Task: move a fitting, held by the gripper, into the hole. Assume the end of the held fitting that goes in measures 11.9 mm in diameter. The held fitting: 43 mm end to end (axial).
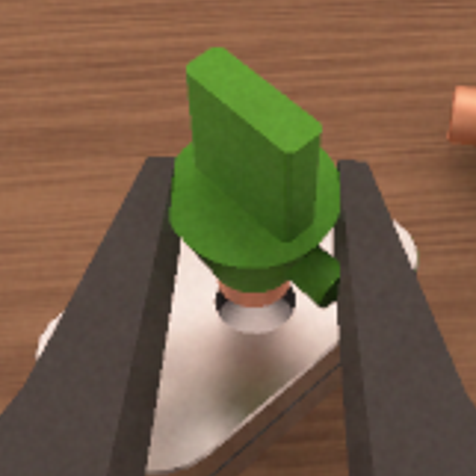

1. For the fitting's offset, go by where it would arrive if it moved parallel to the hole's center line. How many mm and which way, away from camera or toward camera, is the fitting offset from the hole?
1 mm toward the camera.
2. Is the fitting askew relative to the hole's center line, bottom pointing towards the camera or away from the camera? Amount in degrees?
away, 10°
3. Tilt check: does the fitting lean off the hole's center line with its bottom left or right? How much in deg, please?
0°
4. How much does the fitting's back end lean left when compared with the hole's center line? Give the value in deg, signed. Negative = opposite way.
0
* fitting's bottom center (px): [254, 276]
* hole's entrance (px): [255, 299]
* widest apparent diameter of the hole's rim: 81 px
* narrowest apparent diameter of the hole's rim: 64 px
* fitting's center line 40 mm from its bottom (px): [252, 114]
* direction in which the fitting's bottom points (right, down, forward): [-0.02, 0.61, 0.80]
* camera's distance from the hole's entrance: 15.2 cm
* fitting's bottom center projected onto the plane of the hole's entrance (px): [254, 307]
